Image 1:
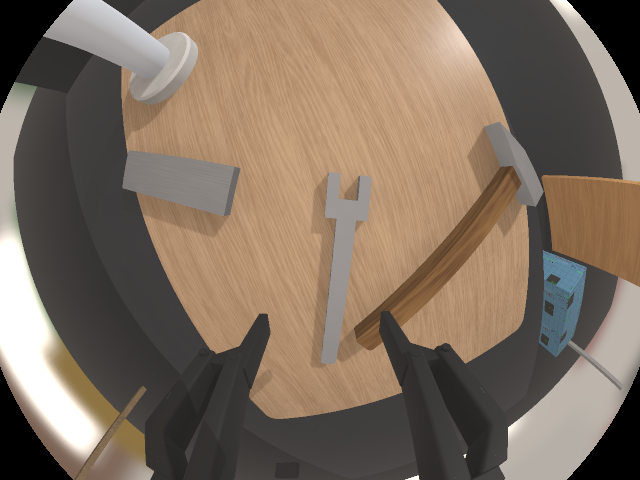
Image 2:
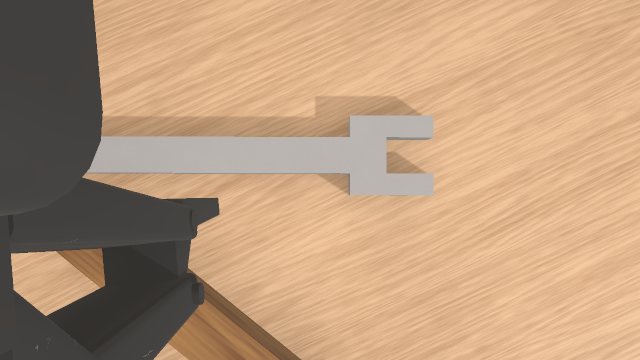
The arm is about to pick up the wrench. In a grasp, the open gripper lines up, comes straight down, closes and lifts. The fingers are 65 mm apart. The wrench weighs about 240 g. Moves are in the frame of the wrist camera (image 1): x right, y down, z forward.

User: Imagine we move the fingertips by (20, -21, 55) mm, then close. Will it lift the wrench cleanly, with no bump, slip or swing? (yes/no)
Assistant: no

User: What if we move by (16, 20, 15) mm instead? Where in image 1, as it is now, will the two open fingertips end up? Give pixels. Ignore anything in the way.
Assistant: (299, 343) and (394, 338)

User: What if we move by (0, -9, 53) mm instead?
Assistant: (283, 289) and (363, 288)

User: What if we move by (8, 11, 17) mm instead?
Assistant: (287, 330) and (383, 327)

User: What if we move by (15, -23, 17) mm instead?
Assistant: (295, 281) and (395, 277)
